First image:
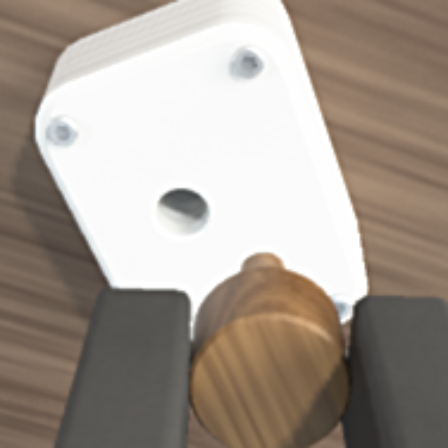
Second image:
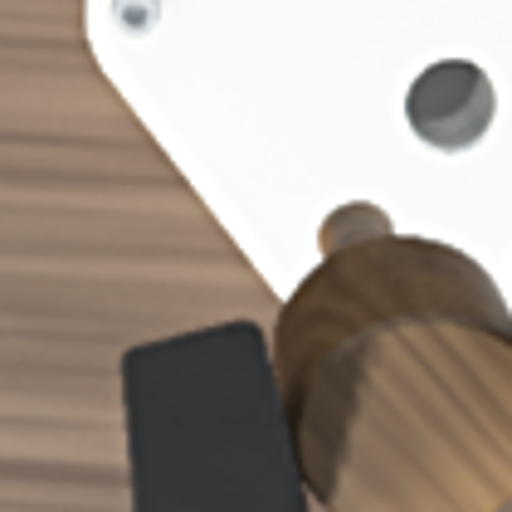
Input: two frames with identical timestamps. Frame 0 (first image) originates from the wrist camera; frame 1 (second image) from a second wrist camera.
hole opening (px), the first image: (181, 214)
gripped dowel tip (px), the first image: (263, 274)
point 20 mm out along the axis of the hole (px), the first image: (174, 286)
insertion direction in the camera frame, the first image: [0.05, -0.64, 0.77]
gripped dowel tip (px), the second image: (356, 236)
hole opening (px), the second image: (452, 103)
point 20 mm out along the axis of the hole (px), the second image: (489, 155)
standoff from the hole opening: 21.5 mm
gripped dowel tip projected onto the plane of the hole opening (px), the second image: (331, 173)
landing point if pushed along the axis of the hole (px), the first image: (261, 196)
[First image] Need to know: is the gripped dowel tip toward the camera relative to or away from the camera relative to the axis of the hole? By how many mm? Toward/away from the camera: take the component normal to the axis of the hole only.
toward, 3.5 mm
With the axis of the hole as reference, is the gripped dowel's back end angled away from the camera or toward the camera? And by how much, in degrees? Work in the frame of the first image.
toward, 9.7°
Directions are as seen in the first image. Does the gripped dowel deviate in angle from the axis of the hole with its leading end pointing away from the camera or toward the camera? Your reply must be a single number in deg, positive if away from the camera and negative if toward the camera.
9.7
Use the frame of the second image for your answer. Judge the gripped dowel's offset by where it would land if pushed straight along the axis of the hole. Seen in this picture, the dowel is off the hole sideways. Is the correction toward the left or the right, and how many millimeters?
Toward the right, 10.7 mm
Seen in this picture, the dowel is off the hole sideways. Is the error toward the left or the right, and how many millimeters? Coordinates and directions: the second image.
Toward the left, 10.7 mm
